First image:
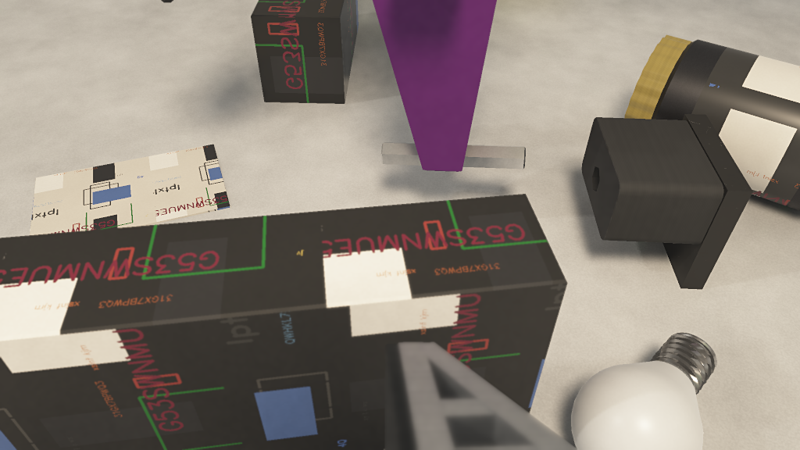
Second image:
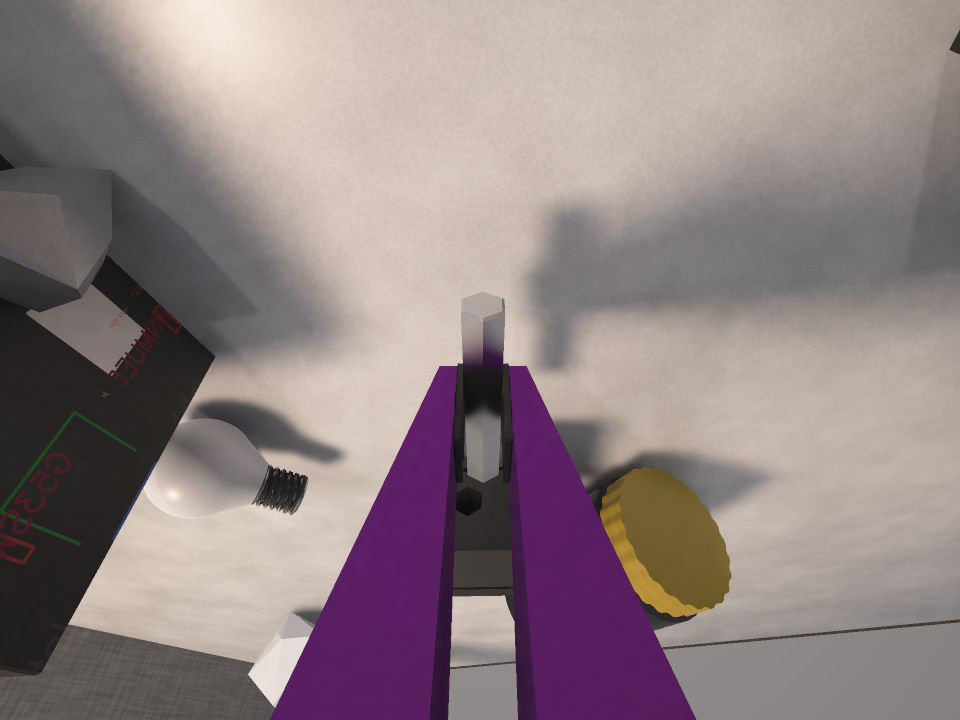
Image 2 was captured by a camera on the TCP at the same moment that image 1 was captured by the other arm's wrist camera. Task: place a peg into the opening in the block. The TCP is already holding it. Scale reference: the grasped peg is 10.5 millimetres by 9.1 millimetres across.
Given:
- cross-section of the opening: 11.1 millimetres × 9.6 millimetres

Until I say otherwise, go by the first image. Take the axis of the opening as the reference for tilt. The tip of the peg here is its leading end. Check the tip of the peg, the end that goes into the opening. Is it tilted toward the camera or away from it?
Toward the camera
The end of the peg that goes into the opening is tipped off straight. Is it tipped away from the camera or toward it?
toward
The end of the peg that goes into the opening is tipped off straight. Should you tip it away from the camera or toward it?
away
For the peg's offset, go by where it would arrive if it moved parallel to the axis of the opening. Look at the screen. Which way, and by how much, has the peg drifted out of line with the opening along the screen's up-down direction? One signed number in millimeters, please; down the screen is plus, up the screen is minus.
-7.6 mm
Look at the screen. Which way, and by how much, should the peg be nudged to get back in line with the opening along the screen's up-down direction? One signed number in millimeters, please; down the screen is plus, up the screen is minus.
+7.6 mm
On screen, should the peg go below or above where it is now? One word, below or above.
below
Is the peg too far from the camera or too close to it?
Too far from the camera, by 4.4 mm.
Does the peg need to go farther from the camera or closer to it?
Closer to the camera, by 4.4 mm.
